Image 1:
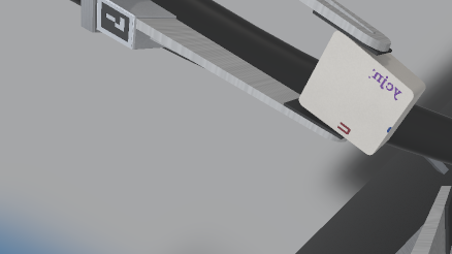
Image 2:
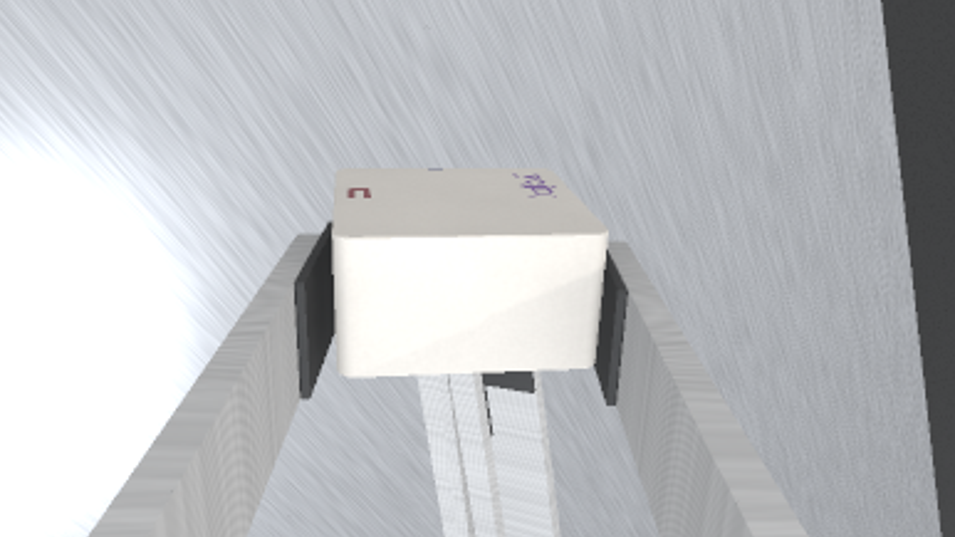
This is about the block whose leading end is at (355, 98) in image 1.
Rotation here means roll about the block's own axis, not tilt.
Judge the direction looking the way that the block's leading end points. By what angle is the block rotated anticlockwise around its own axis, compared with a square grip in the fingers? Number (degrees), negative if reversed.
8
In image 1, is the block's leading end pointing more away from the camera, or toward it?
Toward
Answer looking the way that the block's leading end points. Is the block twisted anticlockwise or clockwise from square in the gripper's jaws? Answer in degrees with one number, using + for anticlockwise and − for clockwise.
8
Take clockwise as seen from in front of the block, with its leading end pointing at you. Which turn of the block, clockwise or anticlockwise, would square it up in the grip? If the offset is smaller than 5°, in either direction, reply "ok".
Anticlockwise
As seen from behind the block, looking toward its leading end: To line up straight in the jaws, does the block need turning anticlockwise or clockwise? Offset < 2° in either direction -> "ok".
Clockwise
